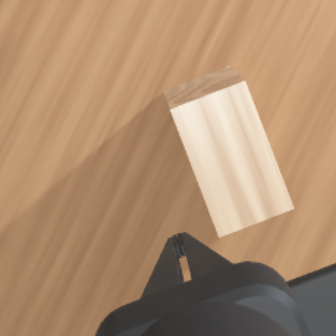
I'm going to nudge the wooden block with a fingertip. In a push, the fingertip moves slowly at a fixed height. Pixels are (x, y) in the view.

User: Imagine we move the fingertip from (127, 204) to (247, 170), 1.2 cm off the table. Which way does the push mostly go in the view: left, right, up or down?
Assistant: right

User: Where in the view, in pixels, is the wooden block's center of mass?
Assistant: (225, 146)

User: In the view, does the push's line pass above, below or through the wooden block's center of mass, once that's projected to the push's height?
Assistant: Below it

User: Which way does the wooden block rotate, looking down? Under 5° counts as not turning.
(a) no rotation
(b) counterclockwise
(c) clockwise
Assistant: b
